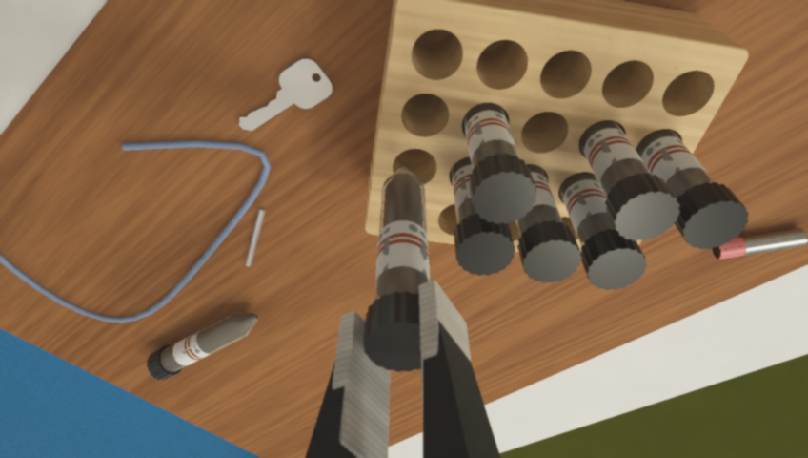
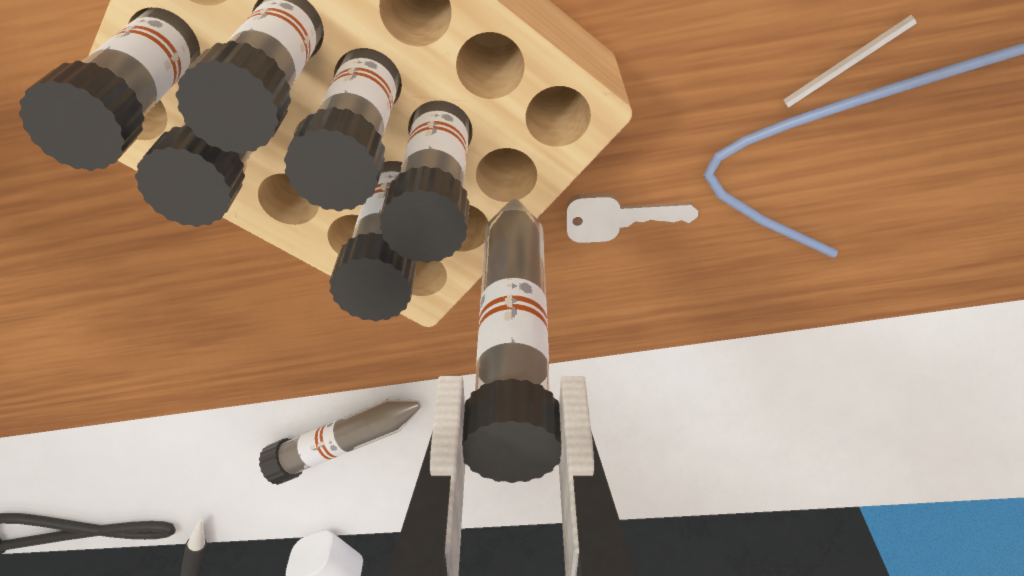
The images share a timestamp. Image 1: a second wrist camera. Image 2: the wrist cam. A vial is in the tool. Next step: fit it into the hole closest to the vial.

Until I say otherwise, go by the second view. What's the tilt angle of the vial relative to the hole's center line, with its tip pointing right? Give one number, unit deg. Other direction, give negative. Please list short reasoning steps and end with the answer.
Tip at (514, 204)
50 mm back along its center line: (513, 321)
If it were straight, that would be at (515, 317)
The difference has a component of 2.0 px left
At about 4.18 px/mm, that's 2.0 / 4.18 = 0.5 mm
Its rear end leans asin(0.5 / 50) = 1° that way, so its tip points right
Final answer: 1

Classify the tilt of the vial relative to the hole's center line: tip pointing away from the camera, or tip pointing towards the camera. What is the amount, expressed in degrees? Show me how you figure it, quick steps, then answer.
If it were straight, the vial would be seen about 32° from end-on
It's seen about 34° from end-on
Its rear end leans 34 - 32 = 2° away from the camera, so its tip points towards the camera
Final answer: 2° towards

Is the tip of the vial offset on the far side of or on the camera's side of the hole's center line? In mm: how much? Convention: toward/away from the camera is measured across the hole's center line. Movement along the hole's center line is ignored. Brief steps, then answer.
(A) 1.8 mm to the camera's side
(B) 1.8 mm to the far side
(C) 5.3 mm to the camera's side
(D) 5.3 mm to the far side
The second view: tip at (514, 204), hole at (506, 175)
The first view: tip at (403, 171), hole at (414, 168)
Let g be the gap along the axis, d the offset away from the second view's camera, and s the offset to the right in the second view
s ≈ 2.4 mm
In the second view it looks 8.4 mm out along the axis: 0.5 g + 0.87 d - 0.01 s = 8.4
In the first view it looks 1.1 mm out along the axis: 0.54 g - 0.75 d + 0.38 s = 1.1
Solving: g = 7.7 mm, d = 5.3 mm
Final answer: D
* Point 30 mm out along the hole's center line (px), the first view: (416, 212)
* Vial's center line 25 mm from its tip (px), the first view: (403, 207)
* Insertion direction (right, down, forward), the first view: [0.00, -0.63, 0.78]
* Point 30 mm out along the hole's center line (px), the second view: (505, 233)
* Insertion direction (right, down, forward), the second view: [0.00, -0.63, 0.78]
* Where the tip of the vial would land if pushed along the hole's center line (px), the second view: (514, 191)
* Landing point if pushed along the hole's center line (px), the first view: (403, 160)

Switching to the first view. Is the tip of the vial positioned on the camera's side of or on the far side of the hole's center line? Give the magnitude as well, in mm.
3.6 mm to the camera's side

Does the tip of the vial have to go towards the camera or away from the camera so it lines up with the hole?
Away

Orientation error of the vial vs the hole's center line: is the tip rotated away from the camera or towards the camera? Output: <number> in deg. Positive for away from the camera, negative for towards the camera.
1
